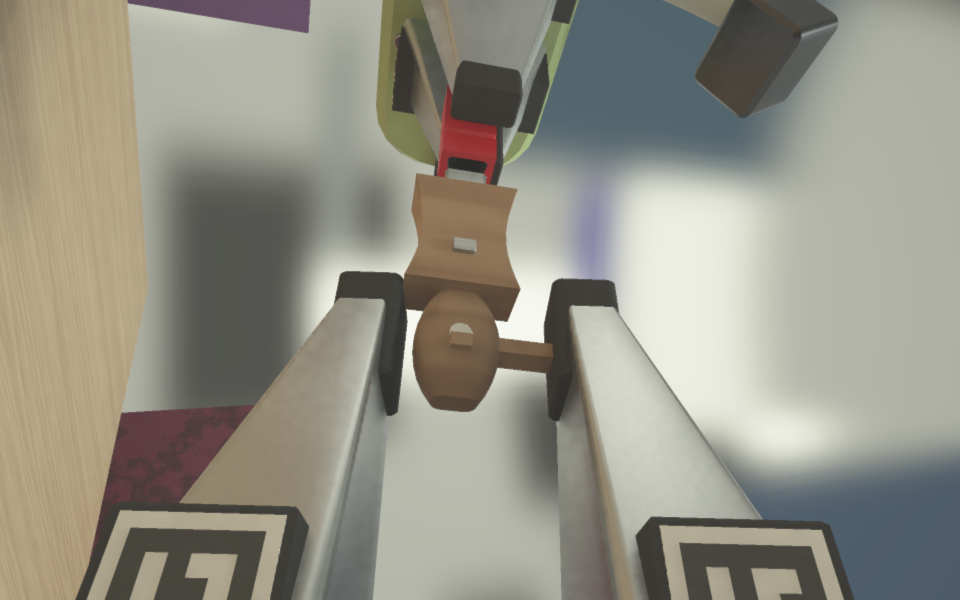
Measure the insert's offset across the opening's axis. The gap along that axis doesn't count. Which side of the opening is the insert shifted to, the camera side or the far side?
The camera side, 10 mm.
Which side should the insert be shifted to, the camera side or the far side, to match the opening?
The far side, 10 mm.
